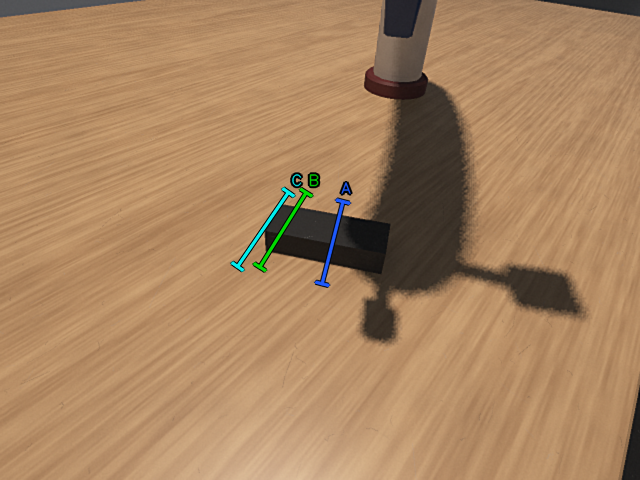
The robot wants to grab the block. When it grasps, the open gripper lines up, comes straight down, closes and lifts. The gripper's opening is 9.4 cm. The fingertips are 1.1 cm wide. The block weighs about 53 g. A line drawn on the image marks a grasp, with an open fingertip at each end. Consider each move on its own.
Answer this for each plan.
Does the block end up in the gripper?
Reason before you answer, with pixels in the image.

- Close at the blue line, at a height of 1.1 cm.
Open fingertips: (322, 283) and (342, 201)
Way in: clear.
The fingers overlap it by 0.9 cm from their tips.
Width at the pads: 3.4 cm
Once gripped, the pads press on it head-on.
Weight: about 53 g
Center of mass: (328, 237), 0.4 cm horizontally from the middle of where it's gripped
The pads can hold that.
Answer: Yes.

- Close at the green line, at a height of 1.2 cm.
Open fingertips: (259, 267) and (306, 192)
Way in: clear.
The fingers overlap it by 0.8 cm from their tips.
Width at the pads: 3.4 cm
Once gripped, the pads press on it head-on.
Weight: about 53 g
Center of mass: (328, 237), 3.3 cm horizontally from the middle of where it's gripped
The pads can hold that.
Answer: Yes.
